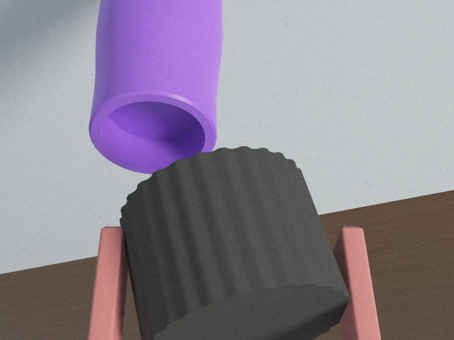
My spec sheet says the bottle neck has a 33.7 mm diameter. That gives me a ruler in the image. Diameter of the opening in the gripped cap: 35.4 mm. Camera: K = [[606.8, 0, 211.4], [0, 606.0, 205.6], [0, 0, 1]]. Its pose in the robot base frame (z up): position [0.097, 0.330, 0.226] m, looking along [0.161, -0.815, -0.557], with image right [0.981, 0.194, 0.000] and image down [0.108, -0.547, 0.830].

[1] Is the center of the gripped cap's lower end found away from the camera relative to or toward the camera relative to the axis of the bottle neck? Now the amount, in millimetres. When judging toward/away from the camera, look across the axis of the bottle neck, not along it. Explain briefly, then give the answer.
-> Leading end at [213, 205], bottle neck at [153, 137]
Gap along the axis ≈ 31.3 mm
Pushed straight on, it lands at [213, 99]
Its miss has a component of 40.8 px toward the camera
Scale that way ≈ 2.66 px/mm
Offset = 40.8 / 2.66 = 15.3 mm
Answer: 15.3 mm toward

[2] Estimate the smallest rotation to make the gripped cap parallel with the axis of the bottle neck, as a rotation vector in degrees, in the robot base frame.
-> [1, -14, 0]

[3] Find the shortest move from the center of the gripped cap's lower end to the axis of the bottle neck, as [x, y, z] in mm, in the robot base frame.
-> [-12.7, -17.1, 0.0]

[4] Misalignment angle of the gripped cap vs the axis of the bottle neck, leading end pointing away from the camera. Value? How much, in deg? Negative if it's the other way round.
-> -1

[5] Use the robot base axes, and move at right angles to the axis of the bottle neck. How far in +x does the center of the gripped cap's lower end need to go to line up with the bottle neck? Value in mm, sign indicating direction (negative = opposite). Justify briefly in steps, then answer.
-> Move right ≈ -14.8 mm, along [0.99, 0.13, 0.00]
Move away from the camera ≈ 15.4 mm, along [0.13, -0.99, 0.00]
x: -14.8 × 0.99 + 15.4 × 0.13 = -12.6 mm
Answer: -12.6

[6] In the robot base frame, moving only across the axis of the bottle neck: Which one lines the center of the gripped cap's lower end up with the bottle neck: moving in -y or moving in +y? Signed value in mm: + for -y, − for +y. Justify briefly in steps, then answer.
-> Move right ≈ -14.8 mm, along [0.99, 0.13, 0.00]
Move away from the camera ≈ 15.4 mm, along [0.13, -0.99, 0.00]
y: -14.8 × 0.13 + 15.4 × -0.99 = -17.2 mm
Answer: +17.2

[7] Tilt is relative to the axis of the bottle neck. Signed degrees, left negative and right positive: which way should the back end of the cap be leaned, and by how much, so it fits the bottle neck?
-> -13°

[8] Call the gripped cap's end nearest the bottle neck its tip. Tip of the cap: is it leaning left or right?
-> Left.

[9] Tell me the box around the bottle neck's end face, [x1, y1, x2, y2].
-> [91, 94, 213, 174]

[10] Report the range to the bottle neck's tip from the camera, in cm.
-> 16.2 cm

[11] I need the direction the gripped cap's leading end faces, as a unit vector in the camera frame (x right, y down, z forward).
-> [-0.23, -0.83, 0.51]

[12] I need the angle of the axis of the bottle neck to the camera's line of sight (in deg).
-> 50

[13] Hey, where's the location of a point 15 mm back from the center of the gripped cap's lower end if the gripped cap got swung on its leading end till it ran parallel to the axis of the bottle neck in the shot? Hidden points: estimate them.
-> [213, 267]
